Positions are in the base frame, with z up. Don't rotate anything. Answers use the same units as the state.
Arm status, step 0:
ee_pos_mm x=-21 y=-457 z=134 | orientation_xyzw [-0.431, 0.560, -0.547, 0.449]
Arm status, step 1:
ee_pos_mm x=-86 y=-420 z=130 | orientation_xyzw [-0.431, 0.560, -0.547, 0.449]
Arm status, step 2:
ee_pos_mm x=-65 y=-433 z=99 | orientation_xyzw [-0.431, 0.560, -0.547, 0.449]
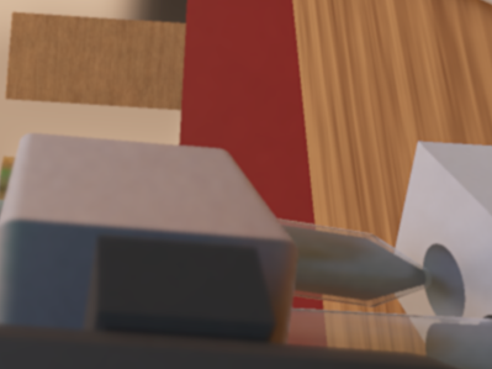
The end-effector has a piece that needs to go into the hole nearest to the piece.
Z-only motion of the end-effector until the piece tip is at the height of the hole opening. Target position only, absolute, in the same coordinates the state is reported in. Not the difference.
x=-65 y=-433 z=96
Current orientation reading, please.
[-0.431, 0.560, -0.547, 0.449]
